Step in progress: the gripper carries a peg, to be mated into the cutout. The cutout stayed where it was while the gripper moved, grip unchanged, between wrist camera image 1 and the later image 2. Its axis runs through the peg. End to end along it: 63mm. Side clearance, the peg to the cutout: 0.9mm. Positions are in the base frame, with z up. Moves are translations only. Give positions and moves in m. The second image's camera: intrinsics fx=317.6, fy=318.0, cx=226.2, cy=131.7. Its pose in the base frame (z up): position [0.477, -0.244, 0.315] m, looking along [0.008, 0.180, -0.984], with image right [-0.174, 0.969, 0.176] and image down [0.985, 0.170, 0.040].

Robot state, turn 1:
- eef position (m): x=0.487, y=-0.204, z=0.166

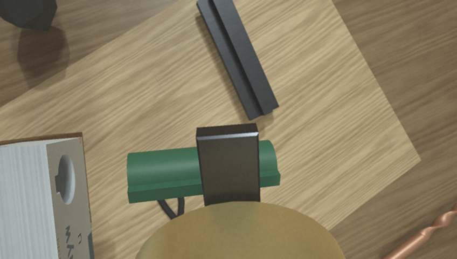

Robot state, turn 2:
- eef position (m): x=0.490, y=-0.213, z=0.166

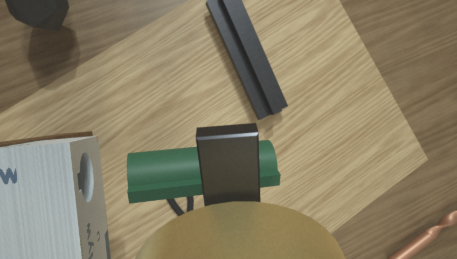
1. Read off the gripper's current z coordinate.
0.166 m
